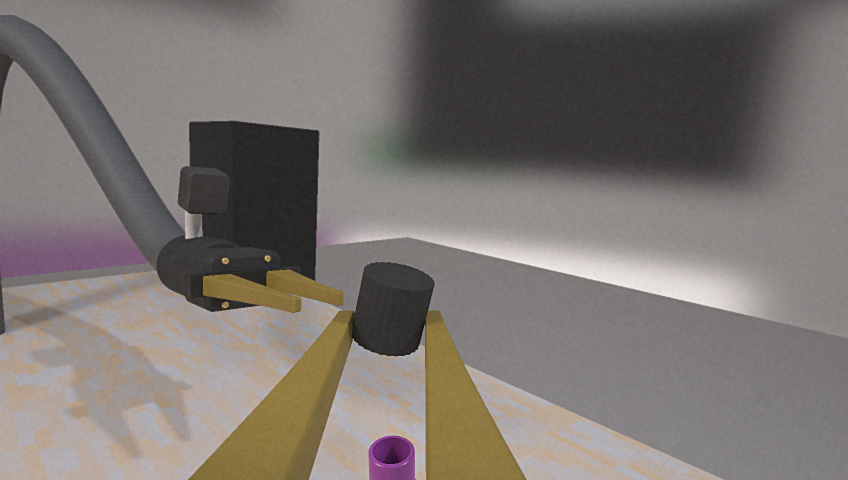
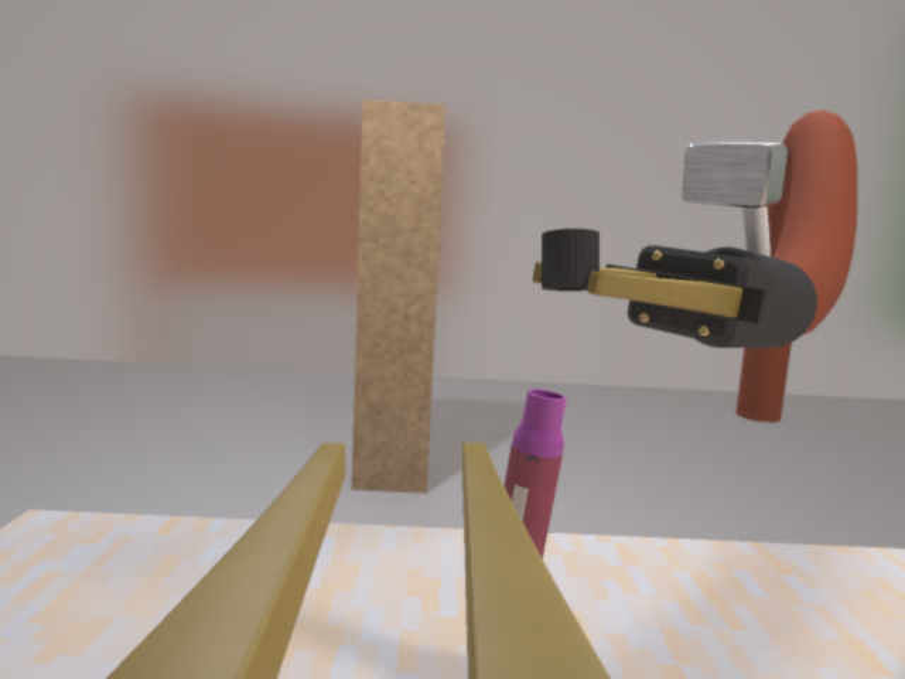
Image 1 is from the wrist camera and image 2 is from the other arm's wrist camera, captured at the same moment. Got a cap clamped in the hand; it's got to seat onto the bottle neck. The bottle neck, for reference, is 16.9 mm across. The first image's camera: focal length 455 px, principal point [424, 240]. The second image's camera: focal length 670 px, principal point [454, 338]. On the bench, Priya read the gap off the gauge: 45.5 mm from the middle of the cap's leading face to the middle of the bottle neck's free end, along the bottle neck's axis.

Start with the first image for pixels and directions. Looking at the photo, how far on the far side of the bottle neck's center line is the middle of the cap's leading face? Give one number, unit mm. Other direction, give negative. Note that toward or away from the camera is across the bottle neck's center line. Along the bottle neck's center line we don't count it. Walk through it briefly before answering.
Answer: The first image: leading end at [385, 337], bottle neck at [391, 450]
The second image: leading end at [570, 288], bottle neck at [547, 394]
Let g be the gap along the axis, d the offset away from the first image's camera, and s the offset to the right in the first image
s ≈ -1.2 mm
In the first image it looks 34.7 mm out along the axis: 0.77 g + 0.63 d = 34.7
In the second image it looks 44.5 mm out along the axis: 0.98 g - 0.17 d + 0.1 s = 44.5
Solving: g = 45.4 mm, d = -0.5 mm
So: -0.5
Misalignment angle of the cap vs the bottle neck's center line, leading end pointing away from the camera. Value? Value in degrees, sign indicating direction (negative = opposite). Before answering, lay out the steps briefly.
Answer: If it were straight, the cap would be seen about 63° from end-on
It's seen about 62° from end-on
Its back end leans 63 - 62 = 1° nearer to the camera, so its leading end points further from the camera
So: 1
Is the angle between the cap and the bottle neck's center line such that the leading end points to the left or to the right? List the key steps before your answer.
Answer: Leading end at [385, 337]
20 mm back along its center line: [397, 283]
If it were straight, that would be at [384, 281]
The difference has a component of 13.6 px to the right
At about 3.07 px/mm, that's 13.6 / 3.07 = 4.4 mm
Its back end leans asin(4.4 / 20) = 13° that way, so its leading end points to the left
So: Left
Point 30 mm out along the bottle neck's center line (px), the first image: [390, 377]
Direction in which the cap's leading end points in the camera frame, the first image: [-0.22, 0.94, 0.26]
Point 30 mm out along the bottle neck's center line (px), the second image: [560, 324]
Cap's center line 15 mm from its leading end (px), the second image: [570, 252]
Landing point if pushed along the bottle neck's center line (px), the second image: [550, 394]
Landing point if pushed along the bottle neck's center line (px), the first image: [388, 451]
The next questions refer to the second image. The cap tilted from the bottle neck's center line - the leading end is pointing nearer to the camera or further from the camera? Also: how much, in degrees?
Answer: 8 degrees nearer
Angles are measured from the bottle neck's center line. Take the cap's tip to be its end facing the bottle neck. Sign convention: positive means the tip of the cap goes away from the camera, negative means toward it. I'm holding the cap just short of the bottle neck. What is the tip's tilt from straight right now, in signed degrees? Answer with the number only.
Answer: -8
